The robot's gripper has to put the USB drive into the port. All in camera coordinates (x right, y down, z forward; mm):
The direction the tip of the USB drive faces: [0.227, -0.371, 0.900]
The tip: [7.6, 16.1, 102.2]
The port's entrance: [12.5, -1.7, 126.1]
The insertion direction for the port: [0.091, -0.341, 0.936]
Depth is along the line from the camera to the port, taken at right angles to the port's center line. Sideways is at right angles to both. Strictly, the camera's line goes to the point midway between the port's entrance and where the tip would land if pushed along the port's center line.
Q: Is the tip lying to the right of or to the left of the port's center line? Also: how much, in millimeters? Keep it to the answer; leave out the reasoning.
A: left, 2.3 mm
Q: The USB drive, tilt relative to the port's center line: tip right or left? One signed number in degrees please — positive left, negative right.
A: -8
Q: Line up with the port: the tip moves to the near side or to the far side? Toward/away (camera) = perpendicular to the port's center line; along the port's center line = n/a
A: near side
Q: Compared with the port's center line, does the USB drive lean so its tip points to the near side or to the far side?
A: near side
